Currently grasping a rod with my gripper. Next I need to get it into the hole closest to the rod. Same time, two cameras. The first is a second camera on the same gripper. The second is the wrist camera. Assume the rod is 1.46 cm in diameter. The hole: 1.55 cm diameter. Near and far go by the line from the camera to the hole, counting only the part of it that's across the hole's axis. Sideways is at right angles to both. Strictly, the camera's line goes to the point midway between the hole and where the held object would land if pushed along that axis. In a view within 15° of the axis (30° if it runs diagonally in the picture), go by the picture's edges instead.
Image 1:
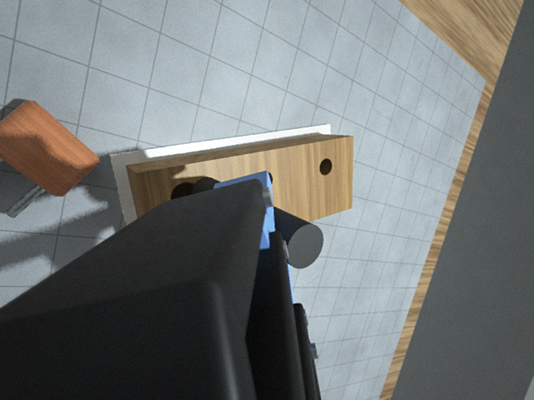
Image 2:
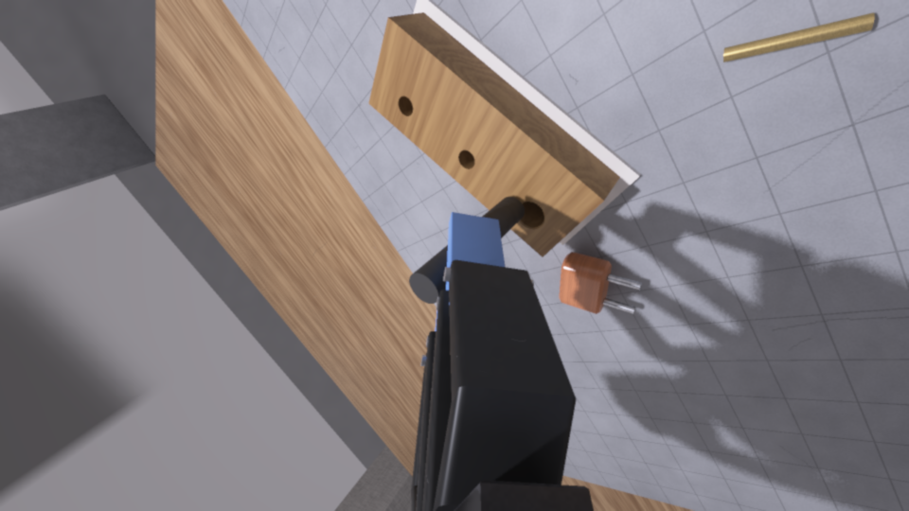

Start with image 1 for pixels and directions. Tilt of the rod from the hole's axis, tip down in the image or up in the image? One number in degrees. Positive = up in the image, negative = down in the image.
1
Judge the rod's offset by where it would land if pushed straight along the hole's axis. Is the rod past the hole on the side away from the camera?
Yes
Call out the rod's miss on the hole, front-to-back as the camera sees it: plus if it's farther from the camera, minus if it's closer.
+5.7 mm
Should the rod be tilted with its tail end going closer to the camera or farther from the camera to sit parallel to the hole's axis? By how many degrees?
Closer, 2 degrees
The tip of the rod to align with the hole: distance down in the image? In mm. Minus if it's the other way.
7.9
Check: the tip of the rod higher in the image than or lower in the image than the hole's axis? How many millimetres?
Higher, 7.9 mm
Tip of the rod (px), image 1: [206, 191]
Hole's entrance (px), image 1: [186, 198]
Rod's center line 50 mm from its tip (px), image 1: [259, 220]
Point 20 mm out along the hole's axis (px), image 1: [201, 207]
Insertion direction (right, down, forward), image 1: [-0.52, -0.24, 0.82]
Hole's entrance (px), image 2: [530, 215]
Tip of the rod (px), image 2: [512, 209]
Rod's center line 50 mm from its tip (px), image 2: [460, 255]
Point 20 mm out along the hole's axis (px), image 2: [513, 233]
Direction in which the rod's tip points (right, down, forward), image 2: [0.55, -0.49, 0.67]
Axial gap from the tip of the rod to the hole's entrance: 3.2 mm
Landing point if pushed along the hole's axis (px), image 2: [514, 206]
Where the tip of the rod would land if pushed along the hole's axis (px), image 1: [203, 189]
